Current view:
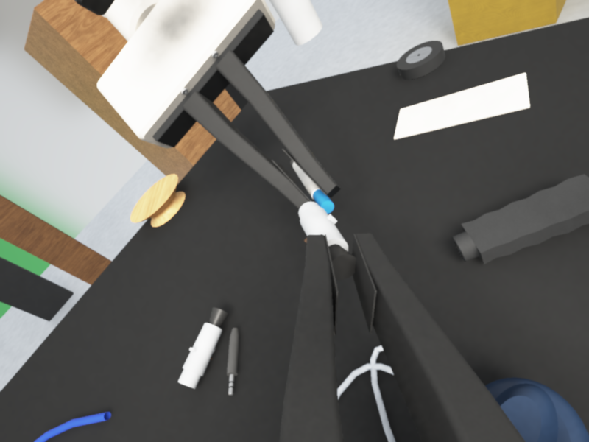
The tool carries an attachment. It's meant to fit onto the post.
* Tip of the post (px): (327, 207)

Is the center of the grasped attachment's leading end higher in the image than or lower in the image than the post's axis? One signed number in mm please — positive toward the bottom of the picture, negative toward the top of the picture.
1.0

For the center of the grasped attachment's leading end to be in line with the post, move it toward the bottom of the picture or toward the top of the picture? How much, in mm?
1.0 mm up

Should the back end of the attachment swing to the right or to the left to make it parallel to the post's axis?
Left

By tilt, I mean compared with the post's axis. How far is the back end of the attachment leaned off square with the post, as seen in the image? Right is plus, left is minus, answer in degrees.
3°
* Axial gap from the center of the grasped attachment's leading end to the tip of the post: 2.4 mm
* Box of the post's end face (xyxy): [320, 200, 333, 213]
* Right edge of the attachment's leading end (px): (320, 210)
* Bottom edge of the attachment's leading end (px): (309, 221)

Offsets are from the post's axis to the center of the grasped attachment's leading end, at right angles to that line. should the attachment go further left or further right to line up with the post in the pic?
further right

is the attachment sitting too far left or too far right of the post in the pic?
too far left
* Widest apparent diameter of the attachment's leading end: 22 px
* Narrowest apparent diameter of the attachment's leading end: 19 px
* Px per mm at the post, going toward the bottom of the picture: 1.4

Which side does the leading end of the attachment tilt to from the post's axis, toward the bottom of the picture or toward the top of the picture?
Up

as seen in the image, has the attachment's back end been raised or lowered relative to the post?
it's been lowered.
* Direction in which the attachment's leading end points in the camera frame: [-0.23, -0.47, 0.85]
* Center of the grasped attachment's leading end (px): (309, 211)
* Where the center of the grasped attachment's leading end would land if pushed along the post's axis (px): (308, 210)
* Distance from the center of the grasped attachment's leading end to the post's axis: 12.5 mm
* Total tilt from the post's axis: 4°
